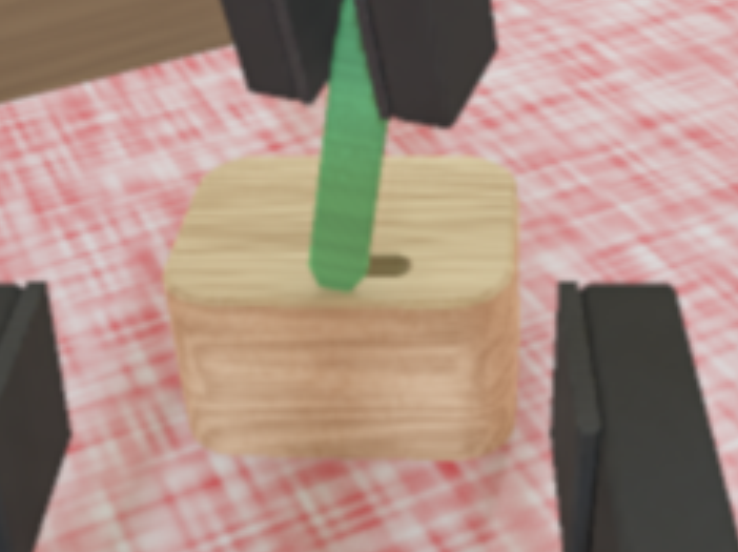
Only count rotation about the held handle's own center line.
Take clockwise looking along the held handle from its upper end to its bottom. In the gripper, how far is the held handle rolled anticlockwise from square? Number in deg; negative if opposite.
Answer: 18
